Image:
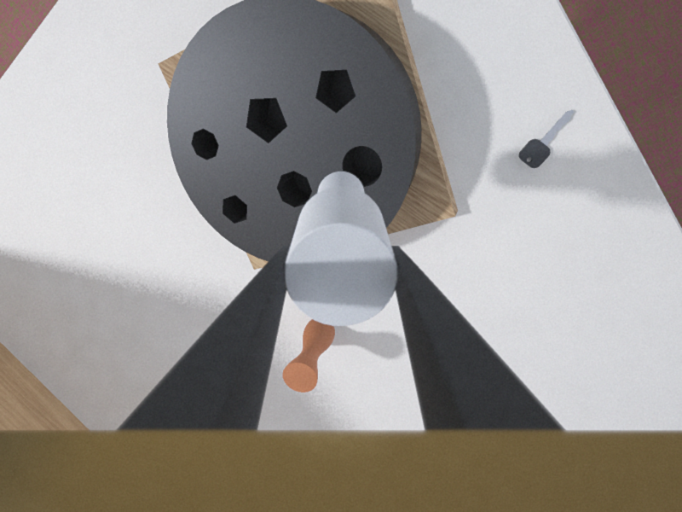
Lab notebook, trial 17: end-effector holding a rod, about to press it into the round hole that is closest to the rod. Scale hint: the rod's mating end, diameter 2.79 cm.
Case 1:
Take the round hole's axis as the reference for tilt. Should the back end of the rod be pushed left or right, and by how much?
Left, 15°
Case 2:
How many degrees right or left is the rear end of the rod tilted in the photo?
15° right.
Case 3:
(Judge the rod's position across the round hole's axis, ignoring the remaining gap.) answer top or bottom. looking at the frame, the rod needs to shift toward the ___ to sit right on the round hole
top
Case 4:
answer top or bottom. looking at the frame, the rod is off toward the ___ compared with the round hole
bottom
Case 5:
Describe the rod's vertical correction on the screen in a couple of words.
Move it up
